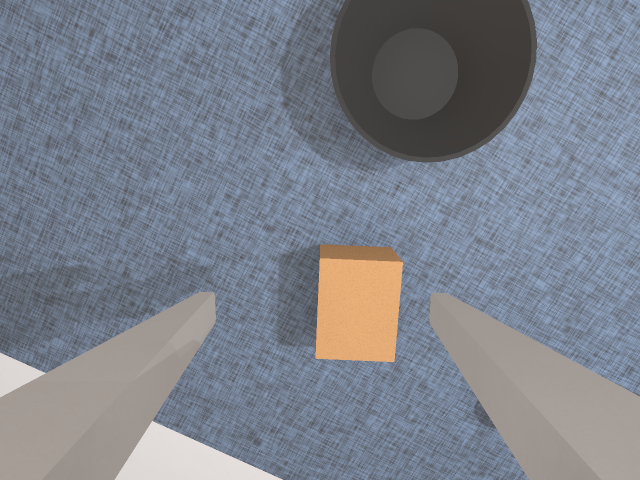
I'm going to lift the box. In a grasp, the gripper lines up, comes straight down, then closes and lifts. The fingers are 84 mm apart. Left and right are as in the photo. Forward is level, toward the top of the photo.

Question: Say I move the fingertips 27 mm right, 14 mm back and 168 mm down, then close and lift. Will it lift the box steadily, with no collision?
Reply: Yes.

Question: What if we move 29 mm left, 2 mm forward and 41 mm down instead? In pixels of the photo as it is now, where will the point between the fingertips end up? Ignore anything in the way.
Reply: (264, 273)

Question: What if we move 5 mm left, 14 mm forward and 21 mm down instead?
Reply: (310, 258)

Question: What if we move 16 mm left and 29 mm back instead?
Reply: (283, 375)

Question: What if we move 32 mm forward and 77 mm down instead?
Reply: (322, 205)

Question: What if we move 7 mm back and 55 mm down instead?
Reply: (322, 281)

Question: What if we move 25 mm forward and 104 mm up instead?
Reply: (321, 423)

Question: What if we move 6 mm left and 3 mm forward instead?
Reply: (306, 299)

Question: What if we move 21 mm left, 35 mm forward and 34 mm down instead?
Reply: (275, 208)
